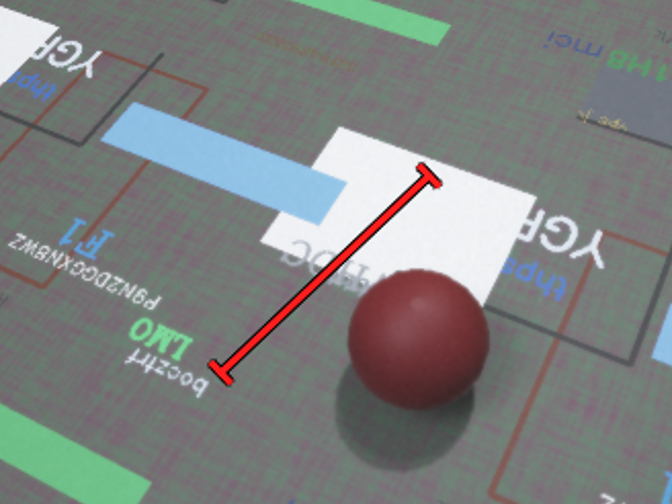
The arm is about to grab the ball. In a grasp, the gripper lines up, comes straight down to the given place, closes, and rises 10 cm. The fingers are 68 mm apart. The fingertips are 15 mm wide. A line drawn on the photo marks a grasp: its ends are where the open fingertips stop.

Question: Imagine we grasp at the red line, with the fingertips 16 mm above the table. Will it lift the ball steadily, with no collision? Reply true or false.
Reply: false
